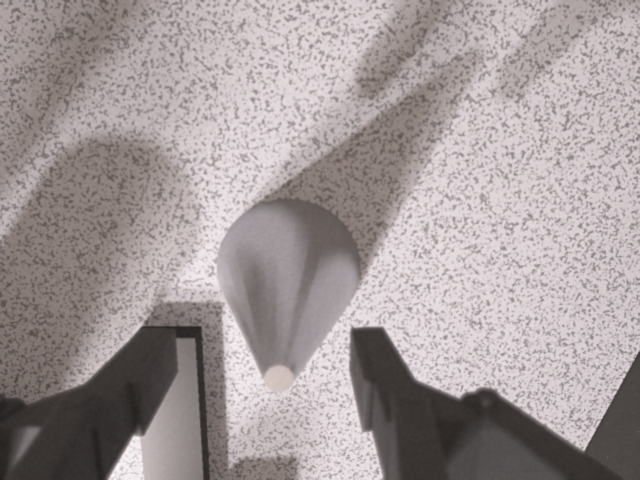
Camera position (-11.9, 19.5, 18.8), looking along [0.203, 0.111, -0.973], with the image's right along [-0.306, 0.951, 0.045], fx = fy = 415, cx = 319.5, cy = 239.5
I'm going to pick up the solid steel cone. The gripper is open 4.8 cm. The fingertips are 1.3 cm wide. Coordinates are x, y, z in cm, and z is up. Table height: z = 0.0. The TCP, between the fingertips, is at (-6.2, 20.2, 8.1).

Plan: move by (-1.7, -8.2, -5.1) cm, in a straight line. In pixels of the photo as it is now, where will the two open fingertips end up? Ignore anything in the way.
(6, 185) and (139, 186)

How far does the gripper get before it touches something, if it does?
About 1.3 cm

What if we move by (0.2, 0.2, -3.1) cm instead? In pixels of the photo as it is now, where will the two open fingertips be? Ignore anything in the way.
(205, 313) and (341, 313)

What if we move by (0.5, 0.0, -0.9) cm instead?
(182, 349) and (340, 348)

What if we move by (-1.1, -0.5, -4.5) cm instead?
(206, 263) and (333, 263)

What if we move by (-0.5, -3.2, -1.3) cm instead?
(87, 286) and (249, 285)
